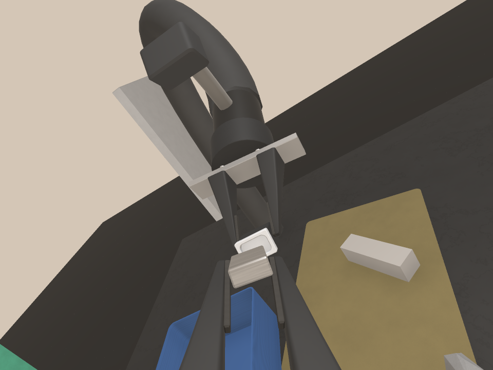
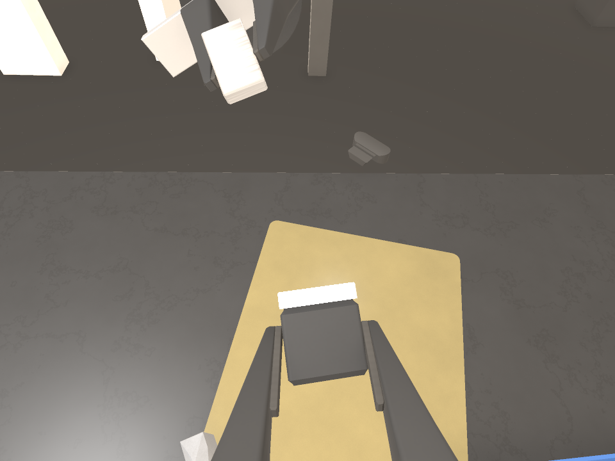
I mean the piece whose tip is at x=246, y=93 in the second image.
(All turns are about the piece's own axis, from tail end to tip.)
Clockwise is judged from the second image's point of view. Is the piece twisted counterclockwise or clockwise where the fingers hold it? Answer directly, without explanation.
Clockwise

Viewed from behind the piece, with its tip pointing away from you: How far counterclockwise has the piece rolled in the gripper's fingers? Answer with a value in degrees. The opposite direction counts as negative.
+16

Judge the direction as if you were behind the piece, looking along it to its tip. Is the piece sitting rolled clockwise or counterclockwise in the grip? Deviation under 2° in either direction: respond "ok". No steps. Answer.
Counterclockwise
